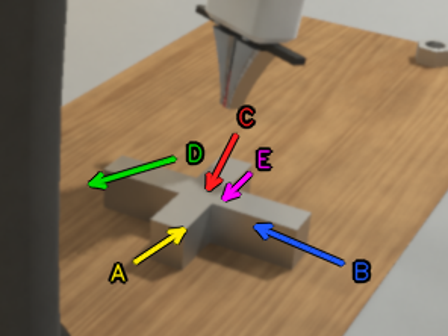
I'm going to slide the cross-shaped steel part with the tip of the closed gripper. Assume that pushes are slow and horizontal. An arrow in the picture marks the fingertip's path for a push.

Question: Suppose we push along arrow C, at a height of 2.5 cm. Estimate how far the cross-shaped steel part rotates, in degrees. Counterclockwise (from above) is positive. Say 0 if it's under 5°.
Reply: 0
